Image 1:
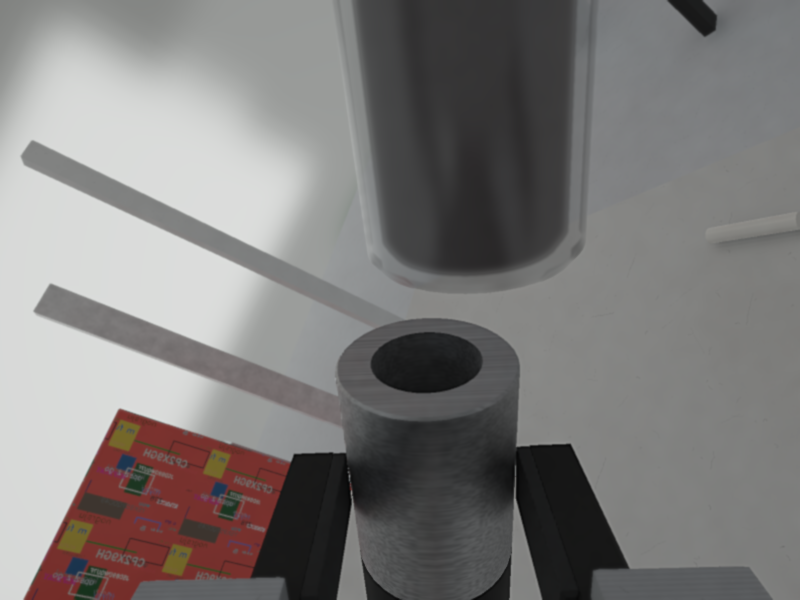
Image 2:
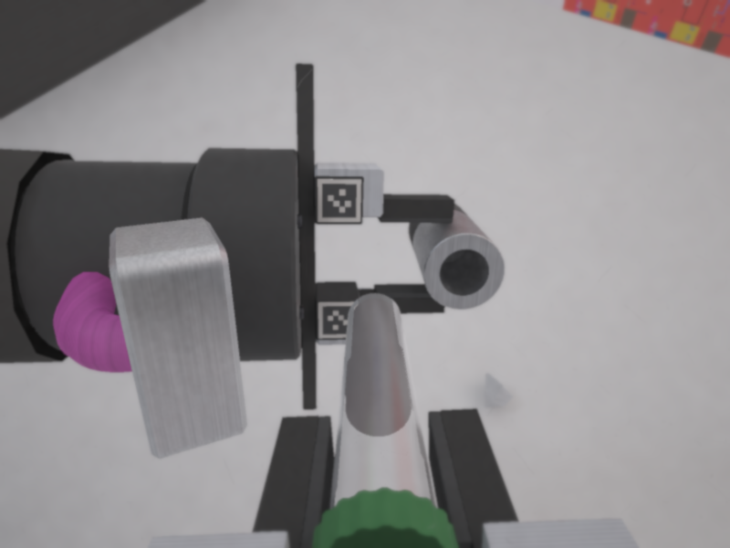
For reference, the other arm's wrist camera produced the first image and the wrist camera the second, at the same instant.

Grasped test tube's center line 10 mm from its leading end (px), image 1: (467,111)
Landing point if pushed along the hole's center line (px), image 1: (474,533)
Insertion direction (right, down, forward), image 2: [0.00, -0.34, 0.94]
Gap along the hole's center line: 30.0 mm
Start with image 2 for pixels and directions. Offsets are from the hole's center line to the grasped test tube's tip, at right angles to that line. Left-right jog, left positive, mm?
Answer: -31.8 mm
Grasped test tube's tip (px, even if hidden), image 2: (374,317)
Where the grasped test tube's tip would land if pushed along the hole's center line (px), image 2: (372,281)
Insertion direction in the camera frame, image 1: [0.06, 0.90, 0.44]
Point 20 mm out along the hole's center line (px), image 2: (477,294)
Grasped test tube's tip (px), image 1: (473,252)
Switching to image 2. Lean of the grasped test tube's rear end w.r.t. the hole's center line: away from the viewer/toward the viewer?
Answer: Toward
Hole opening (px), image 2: (464,272)
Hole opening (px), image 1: (426,359)
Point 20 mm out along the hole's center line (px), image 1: (420,239)
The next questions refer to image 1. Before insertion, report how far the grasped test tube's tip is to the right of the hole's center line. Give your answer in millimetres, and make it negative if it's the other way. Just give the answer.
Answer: 5.1
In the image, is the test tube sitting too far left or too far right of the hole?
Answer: Right
